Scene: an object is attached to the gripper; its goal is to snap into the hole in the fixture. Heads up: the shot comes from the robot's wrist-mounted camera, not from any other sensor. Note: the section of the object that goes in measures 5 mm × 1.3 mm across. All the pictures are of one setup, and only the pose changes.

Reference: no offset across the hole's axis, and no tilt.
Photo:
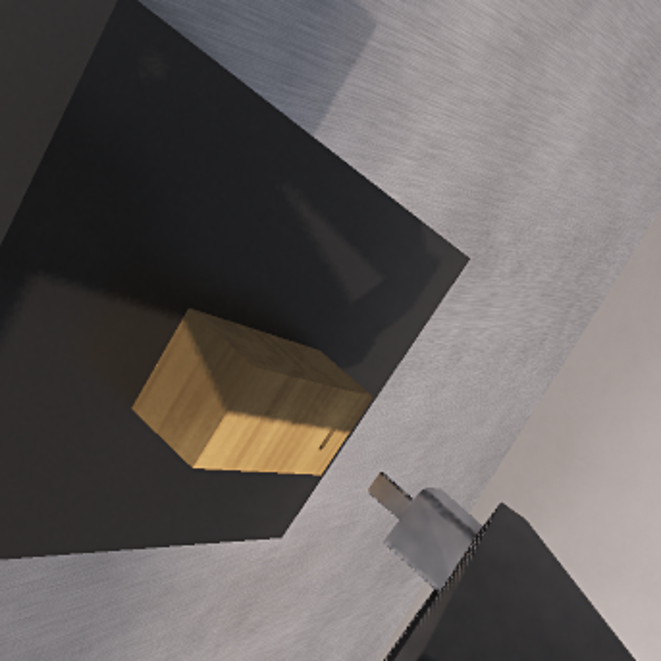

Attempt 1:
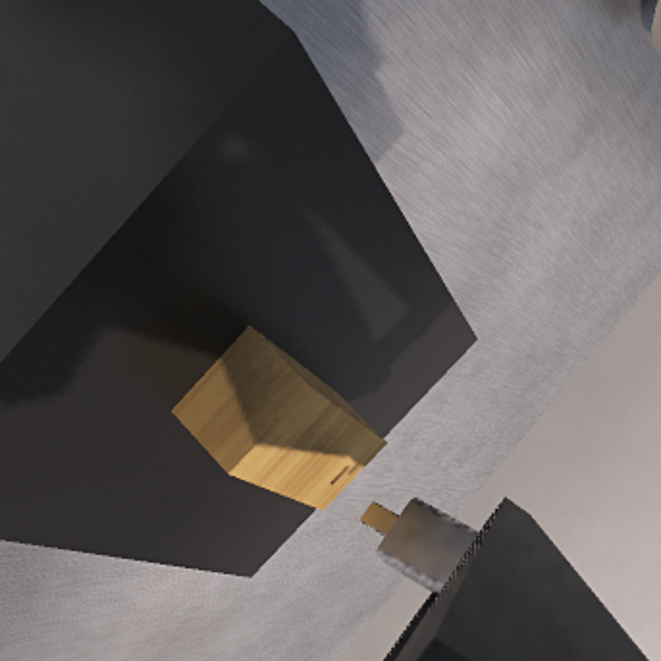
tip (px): (367,512)
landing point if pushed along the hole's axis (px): (336,479)
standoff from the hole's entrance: 9.6 mm

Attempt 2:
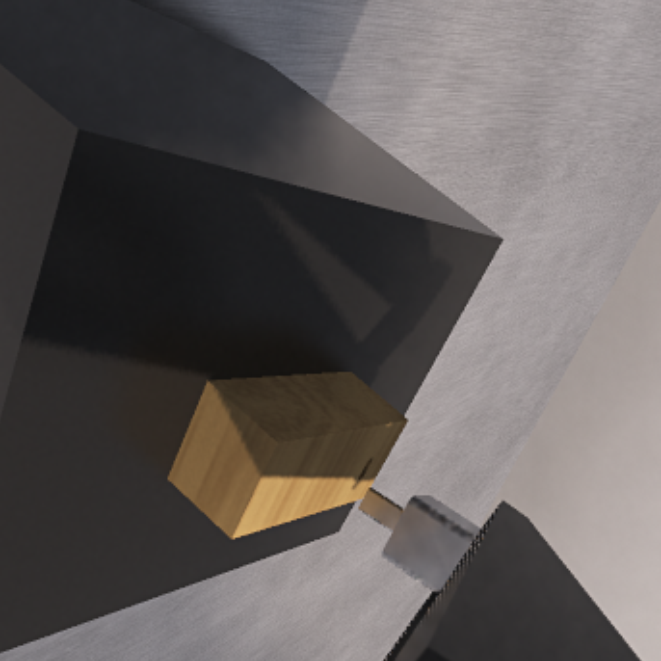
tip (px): (364,498)
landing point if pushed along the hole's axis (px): (352,487)
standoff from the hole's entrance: 3.4 mm

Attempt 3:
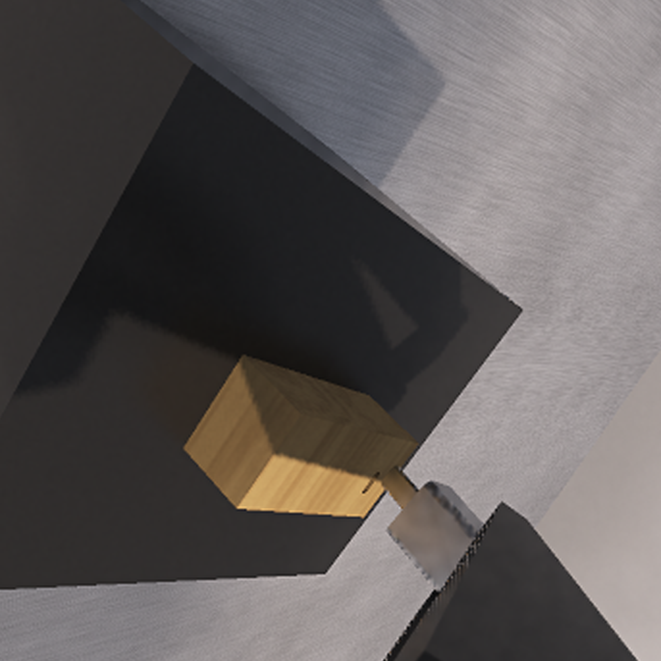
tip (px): (388,474)
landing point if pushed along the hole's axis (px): (382,468)
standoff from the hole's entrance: 2.0 mm

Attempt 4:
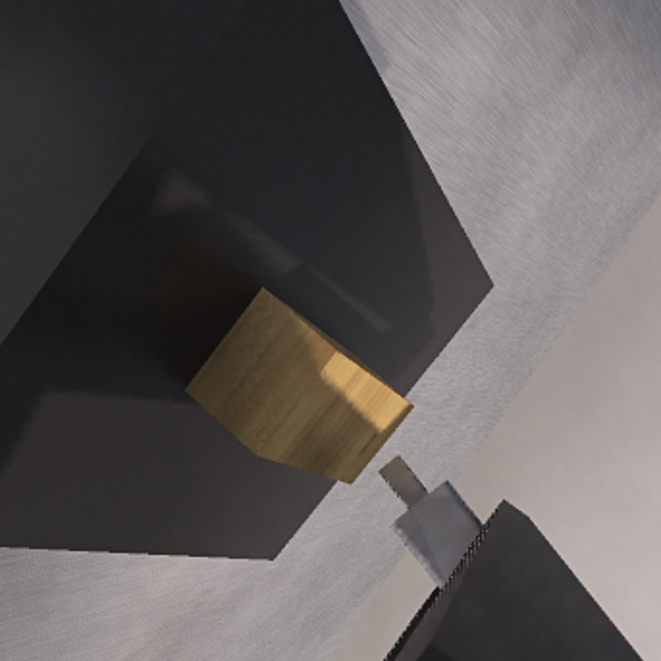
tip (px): (388,463)
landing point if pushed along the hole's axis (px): (370,446)
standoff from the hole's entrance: 4.9 mm

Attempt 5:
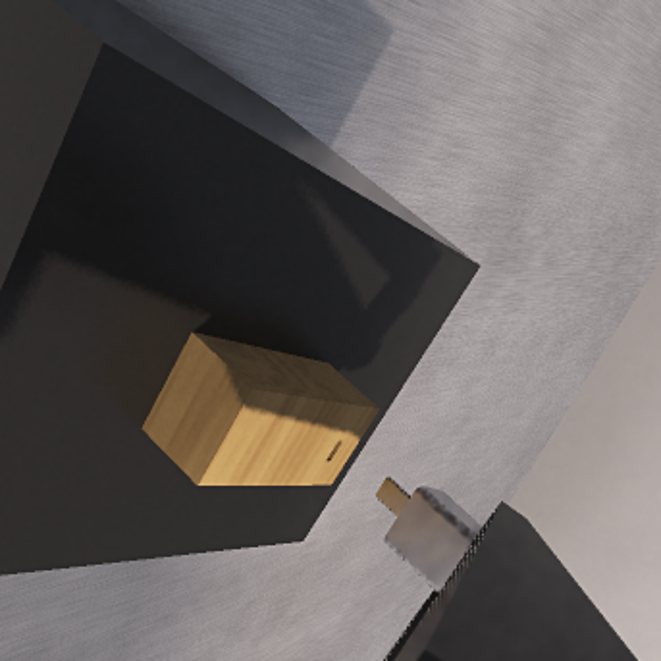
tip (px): (382,486)
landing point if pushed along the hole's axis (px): (342,449)
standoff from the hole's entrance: 11.8 mm

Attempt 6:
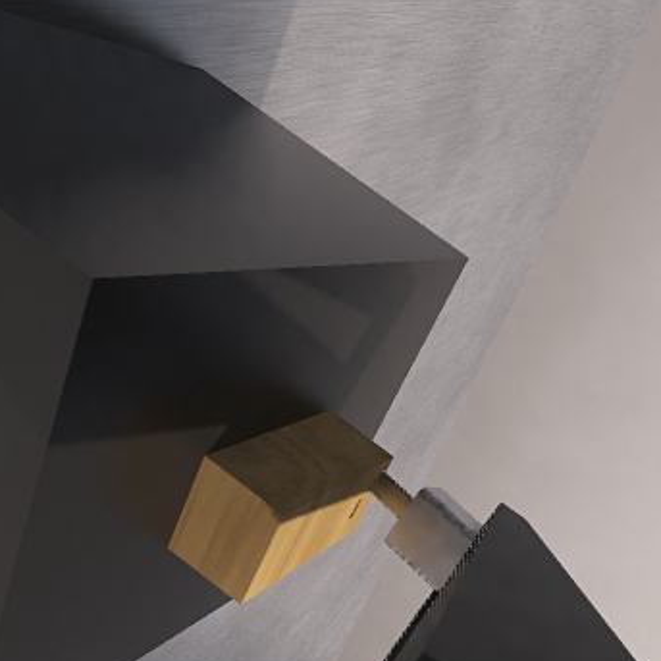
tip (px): (376,481)
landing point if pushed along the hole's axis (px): (374,479)
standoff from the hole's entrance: 0.6 mm

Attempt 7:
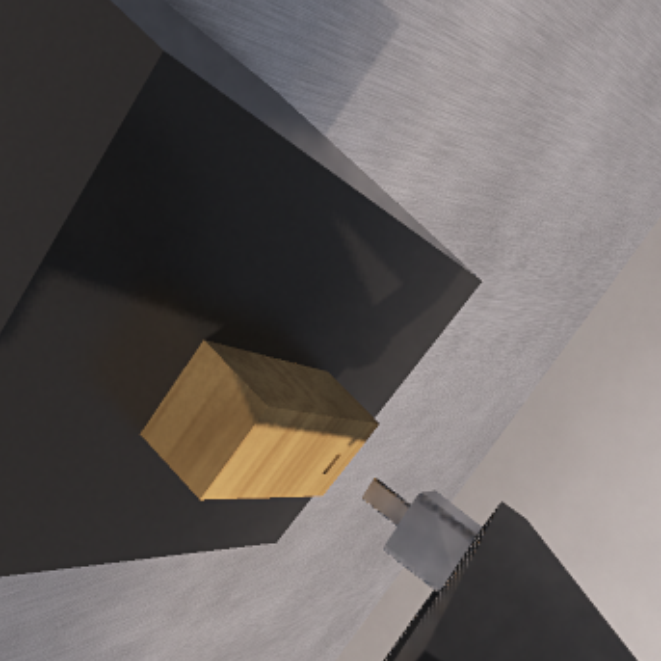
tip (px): (368,488)
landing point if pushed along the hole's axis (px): (334,452)
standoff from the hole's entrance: 9.8 mm
